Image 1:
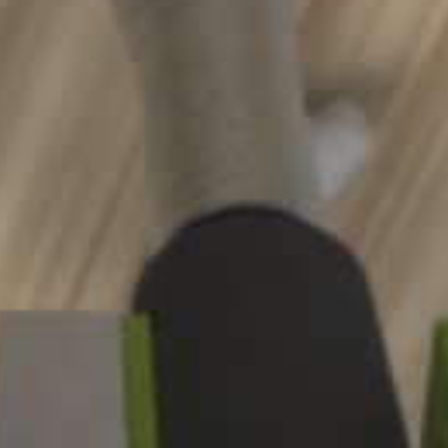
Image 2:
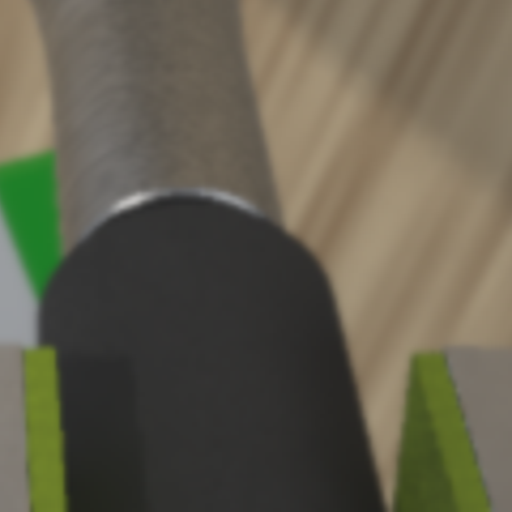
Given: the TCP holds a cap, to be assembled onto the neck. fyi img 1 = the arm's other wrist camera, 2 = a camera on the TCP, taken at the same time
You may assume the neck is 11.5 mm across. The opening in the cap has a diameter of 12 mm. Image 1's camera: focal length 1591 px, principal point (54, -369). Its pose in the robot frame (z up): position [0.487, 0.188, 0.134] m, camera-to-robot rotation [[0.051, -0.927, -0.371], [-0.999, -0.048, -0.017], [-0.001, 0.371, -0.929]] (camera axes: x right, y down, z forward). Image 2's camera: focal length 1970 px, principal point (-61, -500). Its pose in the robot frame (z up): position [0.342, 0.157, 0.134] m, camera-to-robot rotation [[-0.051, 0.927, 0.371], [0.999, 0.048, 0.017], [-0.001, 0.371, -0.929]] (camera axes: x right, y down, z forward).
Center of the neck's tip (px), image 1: (246, 276)
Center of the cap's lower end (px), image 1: (250, 306)
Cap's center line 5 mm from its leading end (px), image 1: (261, 372)
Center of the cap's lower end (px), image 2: (185, 319)
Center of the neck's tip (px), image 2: (180, 282)
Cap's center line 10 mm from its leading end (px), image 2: (211, 491)
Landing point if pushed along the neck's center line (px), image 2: (180, 282)
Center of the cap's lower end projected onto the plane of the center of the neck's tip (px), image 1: (246, 276)
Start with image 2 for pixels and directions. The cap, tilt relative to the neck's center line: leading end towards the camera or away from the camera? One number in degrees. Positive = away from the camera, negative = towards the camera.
0
